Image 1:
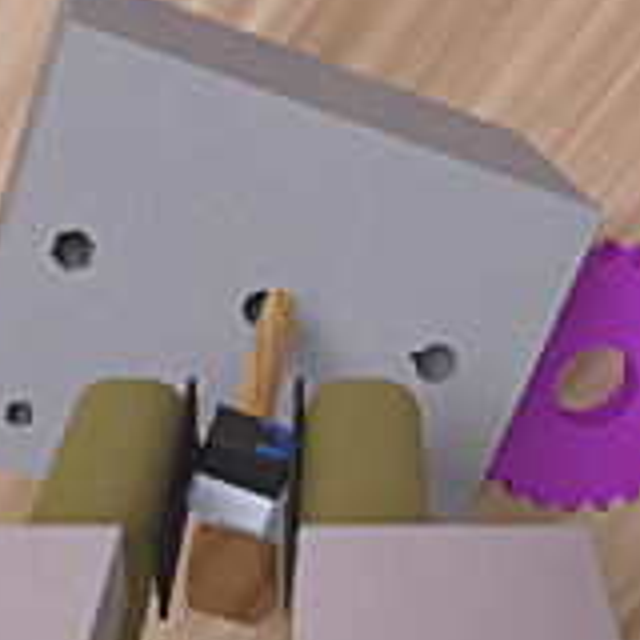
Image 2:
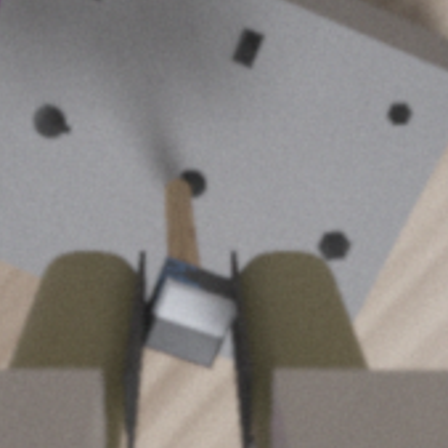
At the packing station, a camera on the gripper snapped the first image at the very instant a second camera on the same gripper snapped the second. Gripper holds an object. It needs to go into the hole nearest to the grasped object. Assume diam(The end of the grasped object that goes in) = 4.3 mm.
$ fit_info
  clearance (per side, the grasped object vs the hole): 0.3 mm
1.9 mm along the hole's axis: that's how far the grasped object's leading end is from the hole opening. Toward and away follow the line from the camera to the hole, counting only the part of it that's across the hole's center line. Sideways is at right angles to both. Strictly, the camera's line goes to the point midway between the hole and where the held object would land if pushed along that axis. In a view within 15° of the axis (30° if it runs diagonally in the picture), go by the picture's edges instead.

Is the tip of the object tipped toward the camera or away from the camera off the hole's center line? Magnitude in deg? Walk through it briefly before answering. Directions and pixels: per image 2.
Tip at (177, 192)
50 mm back along its center line: (189, 325)
If it were straight, that would be at (99, 324)
The difference has a component of 40.0 px toward the camera
At about 7.97 px/mm, that's 40.0 / 7.97 = 5.0 mm
Its rear end leans asin(5.0 / 50) = 6° that way, so its tip points away from the camera
Answer: Away, 6 degrees
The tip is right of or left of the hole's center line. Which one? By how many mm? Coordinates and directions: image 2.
Left, 1.4 mm
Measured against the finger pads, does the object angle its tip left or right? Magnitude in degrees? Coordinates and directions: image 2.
Left, 2 degrees
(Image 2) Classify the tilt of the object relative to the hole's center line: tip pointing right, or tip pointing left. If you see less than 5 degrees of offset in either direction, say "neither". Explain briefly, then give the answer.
Tip at (177, 192)
50 mm back along its center line: (189, 325)
If it were straight, that would be at (99, 324)
The difference has a component of 79.1 px right
At about 8.97 px/mm, that's 79.1 / 8.97 = 8.8 mm
Its rear end leans asin(8.8 / 50) = 10° that way, so its tip points left
Answer: Left
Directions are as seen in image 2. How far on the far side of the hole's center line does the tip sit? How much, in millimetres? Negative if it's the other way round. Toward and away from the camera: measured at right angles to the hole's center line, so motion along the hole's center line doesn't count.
1.8
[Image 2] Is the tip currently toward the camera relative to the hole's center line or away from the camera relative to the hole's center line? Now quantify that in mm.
Away, 1.8 mm
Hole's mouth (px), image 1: (262, 309)
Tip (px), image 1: (279, 306)
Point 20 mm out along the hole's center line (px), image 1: (280, 368)
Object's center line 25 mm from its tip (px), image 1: (261, 384)
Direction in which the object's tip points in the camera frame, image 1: [0.04, -0.43, 0.90]
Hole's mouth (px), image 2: (191, 183)
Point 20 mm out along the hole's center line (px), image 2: (169, 224)
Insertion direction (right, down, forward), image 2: [0.16, -0.38, 0.91]
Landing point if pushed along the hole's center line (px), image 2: (179, 188)
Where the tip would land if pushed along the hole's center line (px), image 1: (277, 301)
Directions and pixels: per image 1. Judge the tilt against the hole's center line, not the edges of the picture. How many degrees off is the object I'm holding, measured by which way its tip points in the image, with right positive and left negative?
11°
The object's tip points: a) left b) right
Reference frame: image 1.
b
